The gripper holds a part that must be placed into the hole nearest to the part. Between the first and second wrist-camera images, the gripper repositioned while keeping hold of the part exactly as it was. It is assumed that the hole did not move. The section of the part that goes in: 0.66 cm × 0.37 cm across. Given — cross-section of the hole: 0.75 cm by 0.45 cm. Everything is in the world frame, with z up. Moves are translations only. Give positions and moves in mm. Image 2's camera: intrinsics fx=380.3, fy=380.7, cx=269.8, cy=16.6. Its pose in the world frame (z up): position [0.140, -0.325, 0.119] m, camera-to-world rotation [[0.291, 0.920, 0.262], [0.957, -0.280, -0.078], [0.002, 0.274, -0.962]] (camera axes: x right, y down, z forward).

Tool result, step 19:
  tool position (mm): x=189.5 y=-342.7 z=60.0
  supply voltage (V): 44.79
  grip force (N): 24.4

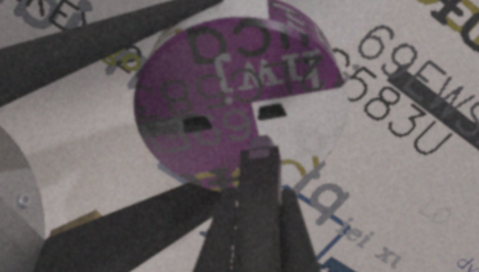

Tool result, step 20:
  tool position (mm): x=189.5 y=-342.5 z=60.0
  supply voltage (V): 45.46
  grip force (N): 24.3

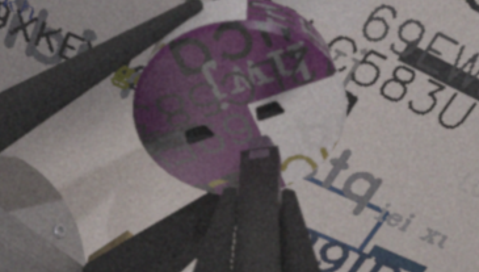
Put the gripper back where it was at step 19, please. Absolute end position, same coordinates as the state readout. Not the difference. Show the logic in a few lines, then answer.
Now at x=189.5 y=-342.5 z=60.0
Move by x=0.0 y=-0.2 z=0.0
x: 189.5 + 0.0 = 189.5
y: -342.5 - 0.2 = -342.7
z: 60.0 + 0.0 = 60.0
Answer: x=189.5 y=-342.7 z=60.0
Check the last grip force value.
24.3 N
